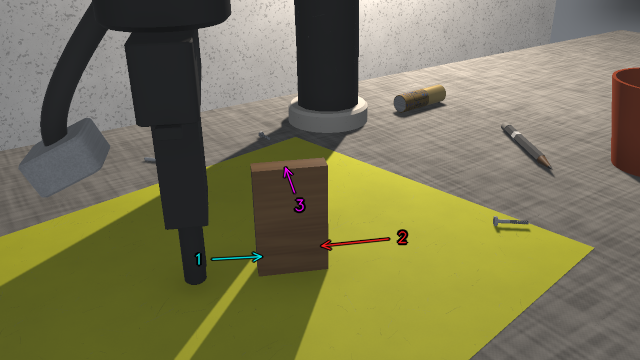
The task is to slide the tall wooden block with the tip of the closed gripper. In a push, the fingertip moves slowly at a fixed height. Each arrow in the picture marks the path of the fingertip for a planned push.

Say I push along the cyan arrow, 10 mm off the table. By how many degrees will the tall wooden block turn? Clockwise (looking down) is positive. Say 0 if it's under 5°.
0
